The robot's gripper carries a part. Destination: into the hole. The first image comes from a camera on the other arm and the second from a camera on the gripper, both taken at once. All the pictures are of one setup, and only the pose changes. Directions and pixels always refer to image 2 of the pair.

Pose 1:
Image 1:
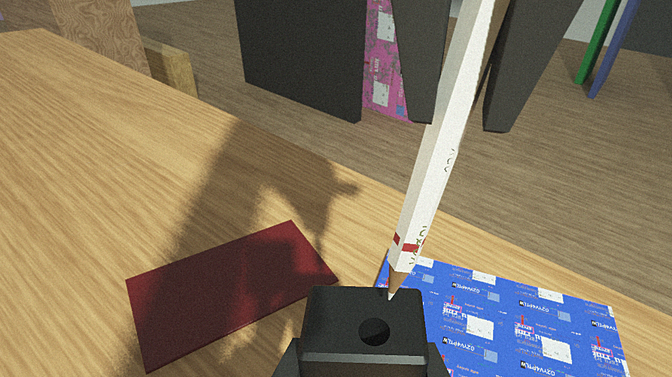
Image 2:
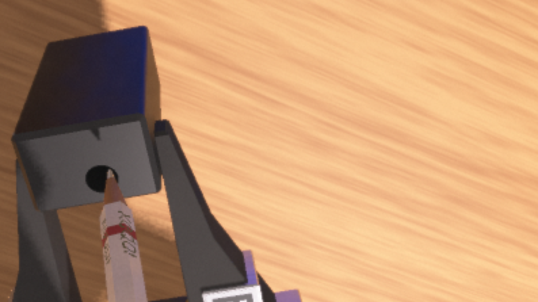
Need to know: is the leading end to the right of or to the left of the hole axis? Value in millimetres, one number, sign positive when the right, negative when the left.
1.8

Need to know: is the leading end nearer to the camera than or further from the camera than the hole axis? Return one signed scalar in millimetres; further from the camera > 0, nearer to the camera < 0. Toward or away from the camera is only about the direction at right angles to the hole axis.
-7.3

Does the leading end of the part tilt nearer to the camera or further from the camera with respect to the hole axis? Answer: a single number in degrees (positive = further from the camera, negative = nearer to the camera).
-2
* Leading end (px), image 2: (109, 170)

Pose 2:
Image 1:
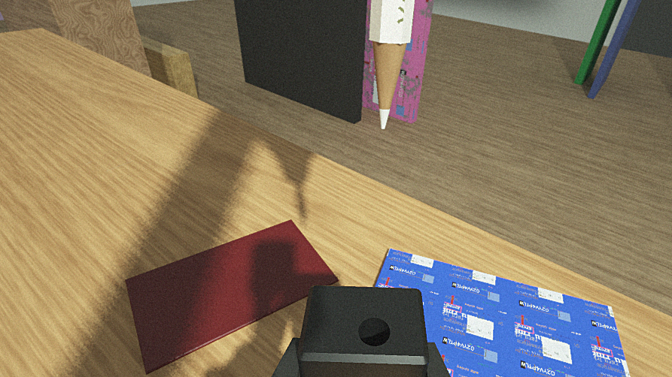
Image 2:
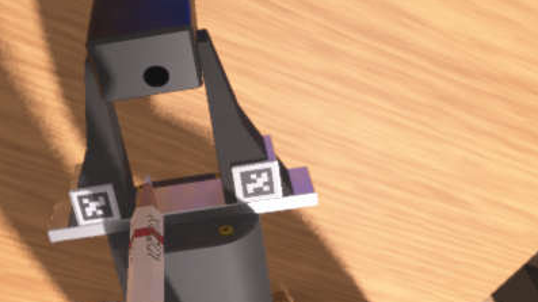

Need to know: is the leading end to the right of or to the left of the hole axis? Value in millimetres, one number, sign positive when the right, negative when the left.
-2.1

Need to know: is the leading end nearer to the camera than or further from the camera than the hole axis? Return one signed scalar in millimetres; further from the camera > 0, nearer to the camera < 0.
-8.6

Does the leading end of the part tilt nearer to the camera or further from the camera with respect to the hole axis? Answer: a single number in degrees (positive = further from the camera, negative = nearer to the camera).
8
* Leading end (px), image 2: (147, 176)

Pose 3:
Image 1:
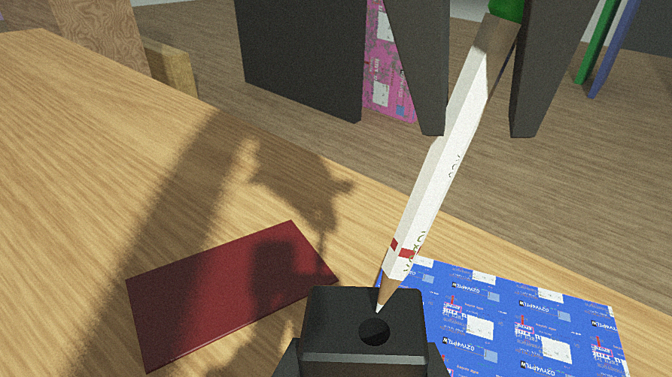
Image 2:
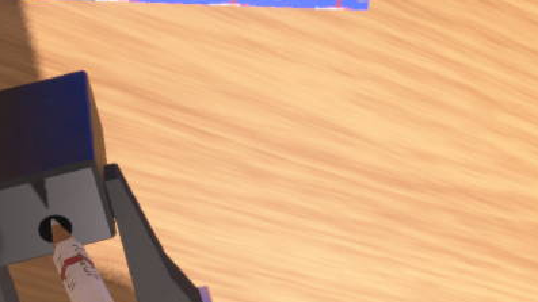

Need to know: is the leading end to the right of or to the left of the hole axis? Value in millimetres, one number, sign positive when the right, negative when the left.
-0.7

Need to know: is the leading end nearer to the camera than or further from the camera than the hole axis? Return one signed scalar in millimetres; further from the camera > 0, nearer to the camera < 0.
-4.7

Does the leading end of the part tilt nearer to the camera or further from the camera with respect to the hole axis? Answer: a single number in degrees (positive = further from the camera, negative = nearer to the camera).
8
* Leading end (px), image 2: (53, 220)

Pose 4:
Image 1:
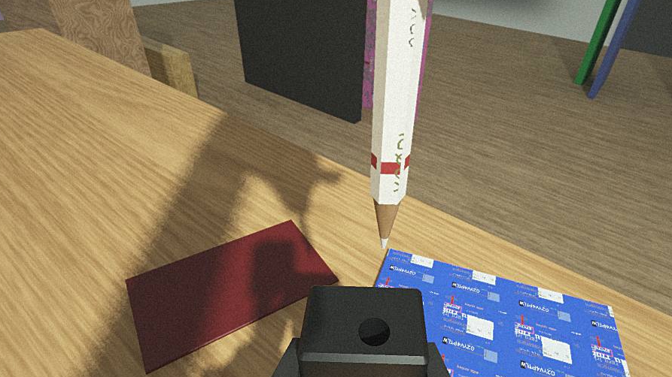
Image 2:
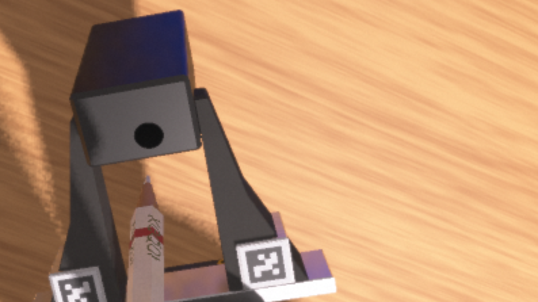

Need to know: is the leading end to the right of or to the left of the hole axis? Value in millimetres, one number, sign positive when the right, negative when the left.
0.3

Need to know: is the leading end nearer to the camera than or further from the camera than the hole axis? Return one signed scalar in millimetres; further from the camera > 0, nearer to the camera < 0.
-3.9

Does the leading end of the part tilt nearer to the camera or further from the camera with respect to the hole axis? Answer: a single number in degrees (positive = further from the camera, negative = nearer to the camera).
-3
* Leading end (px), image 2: (147, 176)

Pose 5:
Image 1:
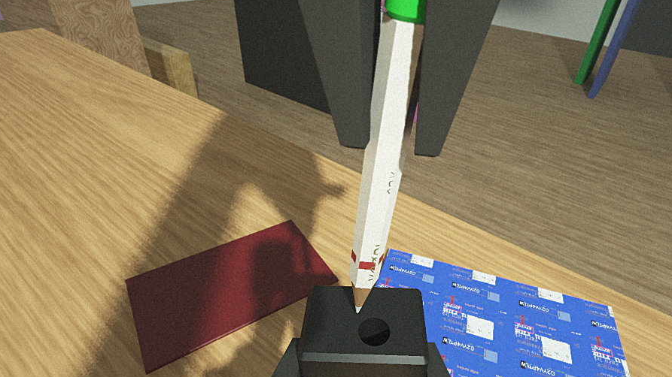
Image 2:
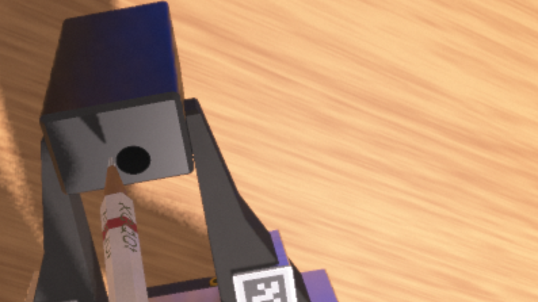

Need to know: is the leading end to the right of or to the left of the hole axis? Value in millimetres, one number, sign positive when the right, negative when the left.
-5.8

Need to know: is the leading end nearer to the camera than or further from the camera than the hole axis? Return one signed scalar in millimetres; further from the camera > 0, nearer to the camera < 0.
-2.8

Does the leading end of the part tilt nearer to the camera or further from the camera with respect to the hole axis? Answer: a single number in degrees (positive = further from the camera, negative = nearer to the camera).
-4
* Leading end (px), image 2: (110, 158)

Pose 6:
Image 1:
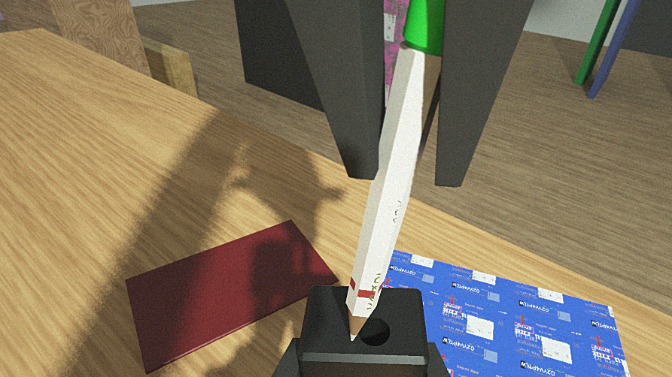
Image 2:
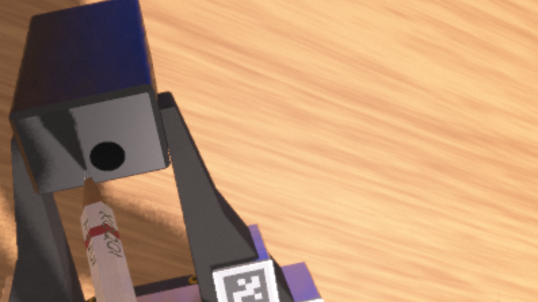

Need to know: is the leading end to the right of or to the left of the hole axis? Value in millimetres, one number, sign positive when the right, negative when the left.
-5.3

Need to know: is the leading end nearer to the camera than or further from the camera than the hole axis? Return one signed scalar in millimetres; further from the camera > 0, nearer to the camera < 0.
4.2

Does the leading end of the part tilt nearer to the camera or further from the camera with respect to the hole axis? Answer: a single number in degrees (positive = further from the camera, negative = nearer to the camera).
-1
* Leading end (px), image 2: (86, 171)
